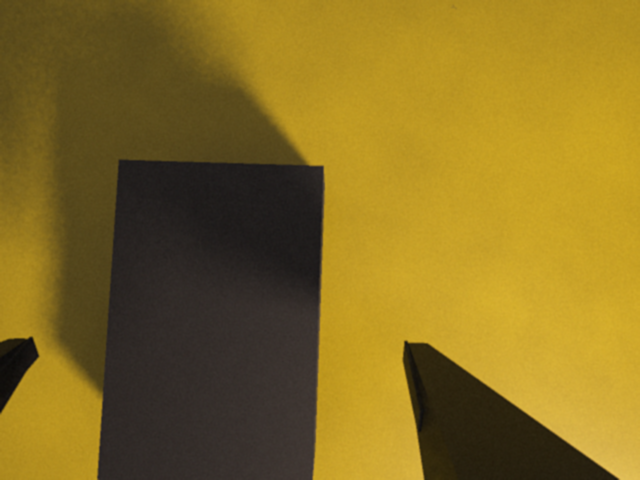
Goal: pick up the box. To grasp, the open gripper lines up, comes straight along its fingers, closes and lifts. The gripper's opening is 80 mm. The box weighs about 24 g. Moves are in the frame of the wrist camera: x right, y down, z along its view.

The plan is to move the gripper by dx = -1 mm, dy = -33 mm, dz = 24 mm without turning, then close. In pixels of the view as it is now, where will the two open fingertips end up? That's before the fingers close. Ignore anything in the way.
(89, 204) and (384, 206)

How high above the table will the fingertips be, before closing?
11 mm

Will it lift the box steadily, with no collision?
Yes.

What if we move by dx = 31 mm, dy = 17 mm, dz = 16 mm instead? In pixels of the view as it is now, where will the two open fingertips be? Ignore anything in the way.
(196, 400) and (514, 404)

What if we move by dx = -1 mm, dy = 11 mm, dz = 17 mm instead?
(71, 372) and (385, 376)

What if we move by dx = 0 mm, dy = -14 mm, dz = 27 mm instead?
(96, 271) and (385, 273)

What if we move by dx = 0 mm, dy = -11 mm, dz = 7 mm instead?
(54, 293) and (397, 296)
